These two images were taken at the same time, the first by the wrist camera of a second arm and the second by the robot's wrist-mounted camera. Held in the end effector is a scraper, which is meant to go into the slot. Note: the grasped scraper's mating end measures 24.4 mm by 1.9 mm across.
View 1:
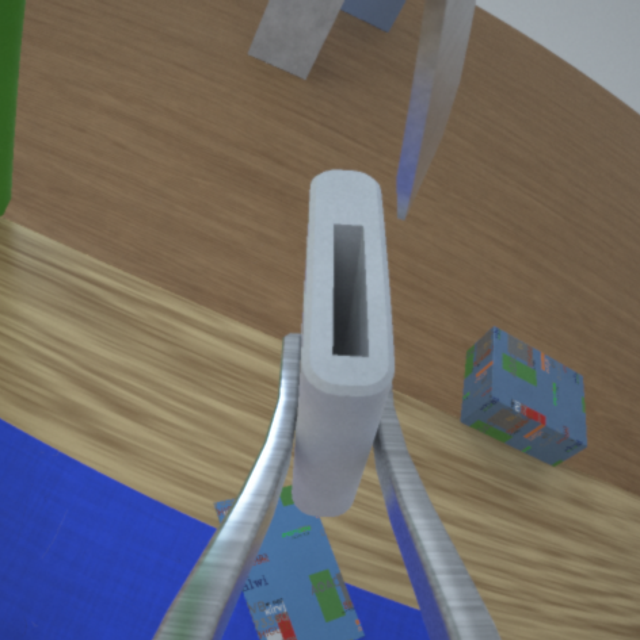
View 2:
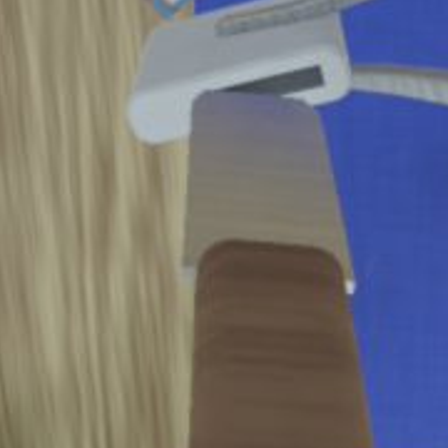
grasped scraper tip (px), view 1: [422, 173]
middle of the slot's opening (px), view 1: [349, 283]
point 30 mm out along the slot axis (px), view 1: [372, 118]
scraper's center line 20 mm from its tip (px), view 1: [449, 36]
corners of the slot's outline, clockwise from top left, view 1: [333, 223], [363, 225], [369, 357], [332, 355]
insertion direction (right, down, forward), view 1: [0.01, 0.62, 0.78]
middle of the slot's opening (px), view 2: [261, 89]
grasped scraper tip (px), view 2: [253, 96]
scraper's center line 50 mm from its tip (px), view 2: [263, 208]
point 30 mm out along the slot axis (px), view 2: [260, 143]
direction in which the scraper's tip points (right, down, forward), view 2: [0.07, -0.65, 0.76]
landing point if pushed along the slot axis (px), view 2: [255, 58]
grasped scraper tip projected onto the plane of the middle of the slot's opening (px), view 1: [396, 290]
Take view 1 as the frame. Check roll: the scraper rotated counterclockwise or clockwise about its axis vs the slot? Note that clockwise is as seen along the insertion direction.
clockwise
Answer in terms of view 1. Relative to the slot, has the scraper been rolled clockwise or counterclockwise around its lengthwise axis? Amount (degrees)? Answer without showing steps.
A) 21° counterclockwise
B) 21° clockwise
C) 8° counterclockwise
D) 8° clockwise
B
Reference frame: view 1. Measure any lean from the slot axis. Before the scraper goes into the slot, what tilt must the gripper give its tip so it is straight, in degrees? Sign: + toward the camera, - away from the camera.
+2°
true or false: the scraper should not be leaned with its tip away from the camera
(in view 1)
true
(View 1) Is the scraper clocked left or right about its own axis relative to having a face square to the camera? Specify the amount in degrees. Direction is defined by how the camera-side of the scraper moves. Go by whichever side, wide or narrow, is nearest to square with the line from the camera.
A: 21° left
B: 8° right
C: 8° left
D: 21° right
C
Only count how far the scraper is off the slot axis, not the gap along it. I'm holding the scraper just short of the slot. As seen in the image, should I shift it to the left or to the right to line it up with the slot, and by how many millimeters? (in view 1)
To the left, 7.3 mm
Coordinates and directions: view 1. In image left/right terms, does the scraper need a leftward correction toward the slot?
Yes
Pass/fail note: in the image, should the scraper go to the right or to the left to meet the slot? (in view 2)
To the right
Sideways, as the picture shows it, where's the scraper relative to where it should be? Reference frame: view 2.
Too far left
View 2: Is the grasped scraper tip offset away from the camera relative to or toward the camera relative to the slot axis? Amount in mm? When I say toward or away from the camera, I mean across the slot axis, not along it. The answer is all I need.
toward, 7.2 mm
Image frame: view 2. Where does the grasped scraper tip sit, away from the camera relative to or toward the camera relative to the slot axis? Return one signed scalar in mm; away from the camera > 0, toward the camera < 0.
-7.2
